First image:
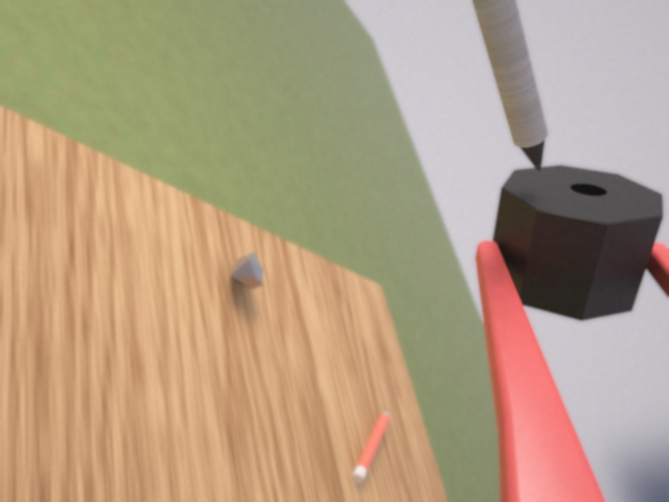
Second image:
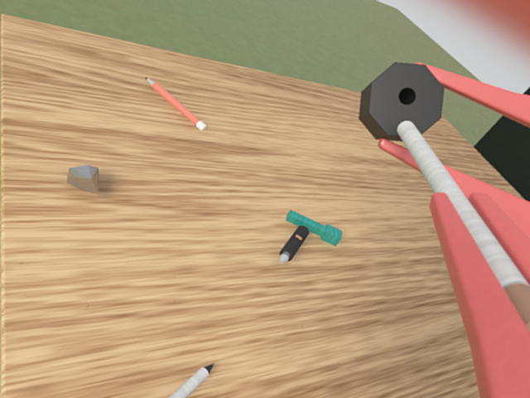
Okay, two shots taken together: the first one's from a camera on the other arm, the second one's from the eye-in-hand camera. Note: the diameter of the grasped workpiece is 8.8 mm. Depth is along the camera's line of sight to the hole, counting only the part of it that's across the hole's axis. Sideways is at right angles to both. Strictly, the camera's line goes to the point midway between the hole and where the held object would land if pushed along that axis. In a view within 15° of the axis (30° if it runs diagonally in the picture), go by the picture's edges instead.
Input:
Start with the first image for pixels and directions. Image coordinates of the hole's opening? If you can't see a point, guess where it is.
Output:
[588, 189]
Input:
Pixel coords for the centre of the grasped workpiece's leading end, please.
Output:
[539, 170]
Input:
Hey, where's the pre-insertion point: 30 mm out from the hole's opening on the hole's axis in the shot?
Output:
[616, 77]
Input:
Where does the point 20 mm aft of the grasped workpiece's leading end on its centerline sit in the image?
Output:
[522, 107]
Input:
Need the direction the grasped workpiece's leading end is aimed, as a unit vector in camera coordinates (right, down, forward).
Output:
[0.43, 0.70, 0.57]
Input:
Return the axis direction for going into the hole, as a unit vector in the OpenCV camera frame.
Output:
[-0.01, 0.88, 0.47]
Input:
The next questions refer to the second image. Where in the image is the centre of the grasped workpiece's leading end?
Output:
[400, 121]
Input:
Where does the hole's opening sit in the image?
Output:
[407, 96]
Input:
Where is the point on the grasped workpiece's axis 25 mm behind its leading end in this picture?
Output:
[413, 140]
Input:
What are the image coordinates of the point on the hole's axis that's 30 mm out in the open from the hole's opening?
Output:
[426, 85]
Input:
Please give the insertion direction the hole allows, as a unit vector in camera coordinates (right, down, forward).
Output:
[0.03, -0.07, 1.00]
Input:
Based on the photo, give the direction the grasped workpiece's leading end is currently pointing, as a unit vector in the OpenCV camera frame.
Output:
[0.03, -0.53, 0.85]
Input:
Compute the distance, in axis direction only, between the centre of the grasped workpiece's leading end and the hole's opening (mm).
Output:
5.7
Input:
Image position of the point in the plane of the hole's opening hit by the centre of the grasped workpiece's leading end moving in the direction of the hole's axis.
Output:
[397, 122]
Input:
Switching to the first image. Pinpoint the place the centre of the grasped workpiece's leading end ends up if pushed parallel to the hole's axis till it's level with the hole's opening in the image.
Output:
[535, 190]
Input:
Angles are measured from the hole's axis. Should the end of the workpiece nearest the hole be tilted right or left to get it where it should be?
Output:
left
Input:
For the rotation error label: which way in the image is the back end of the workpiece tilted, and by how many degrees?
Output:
Left, 19°
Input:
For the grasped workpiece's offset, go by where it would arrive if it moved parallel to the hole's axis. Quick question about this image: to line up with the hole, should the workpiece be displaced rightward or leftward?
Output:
It should be displaced rightward.
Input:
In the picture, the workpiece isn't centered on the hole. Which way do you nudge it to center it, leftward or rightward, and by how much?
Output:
Rightward, 13.3 mm
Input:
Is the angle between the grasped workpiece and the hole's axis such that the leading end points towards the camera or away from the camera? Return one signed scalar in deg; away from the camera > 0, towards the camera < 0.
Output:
+21
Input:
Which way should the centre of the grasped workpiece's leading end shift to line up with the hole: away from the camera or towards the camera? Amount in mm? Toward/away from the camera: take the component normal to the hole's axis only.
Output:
6.8 mm away
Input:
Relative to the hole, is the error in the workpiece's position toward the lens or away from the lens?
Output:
Toward the lens
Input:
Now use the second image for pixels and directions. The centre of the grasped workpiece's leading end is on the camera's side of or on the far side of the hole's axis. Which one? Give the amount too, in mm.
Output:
10.7 mm to the camera's side
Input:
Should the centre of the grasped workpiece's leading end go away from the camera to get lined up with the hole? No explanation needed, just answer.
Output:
Yes
